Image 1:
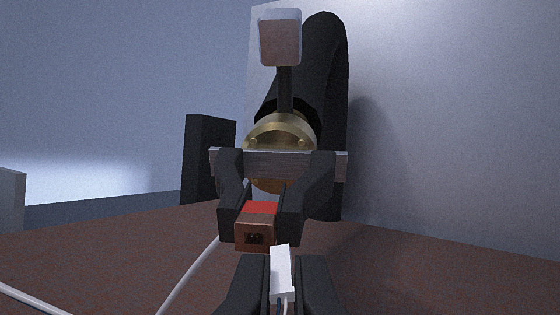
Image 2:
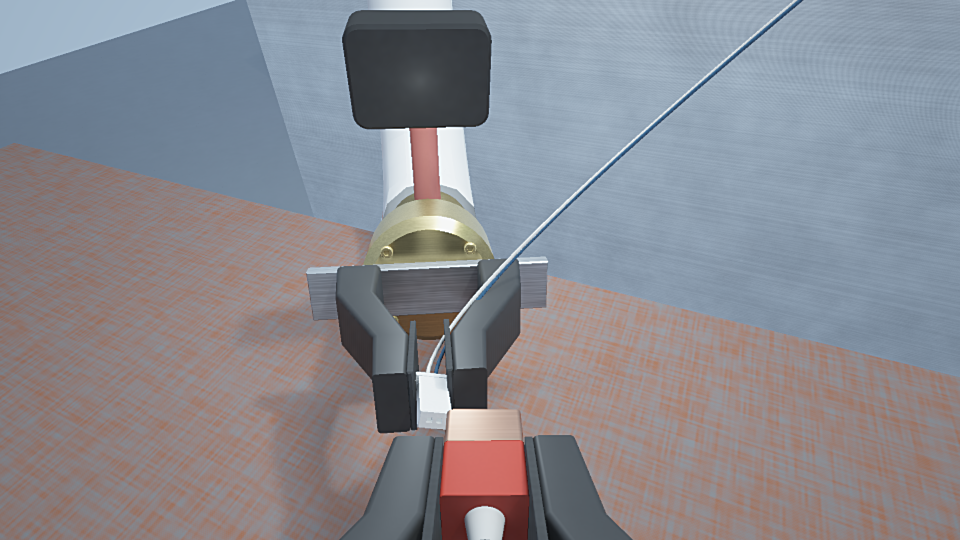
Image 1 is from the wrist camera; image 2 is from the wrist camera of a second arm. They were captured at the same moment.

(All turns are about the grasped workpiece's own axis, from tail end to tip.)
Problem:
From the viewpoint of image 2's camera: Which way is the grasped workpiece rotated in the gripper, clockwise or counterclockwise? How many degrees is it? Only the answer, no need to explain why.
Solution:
11.2 degrees clockwise
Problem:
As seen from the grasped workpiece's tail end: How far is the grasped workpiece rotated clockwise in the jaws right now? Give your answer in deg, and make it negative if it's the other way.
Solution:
-11.2
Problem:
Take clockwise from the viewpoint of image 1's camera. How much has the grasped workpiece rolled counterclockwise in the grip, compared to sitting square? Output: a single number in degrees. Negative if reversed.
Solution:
11.2
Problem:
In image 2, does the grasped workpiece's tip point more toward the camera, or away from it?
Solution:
Toward
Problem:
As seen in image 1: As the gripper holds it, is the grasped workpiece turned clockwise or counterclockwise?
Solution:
Counterclockwise
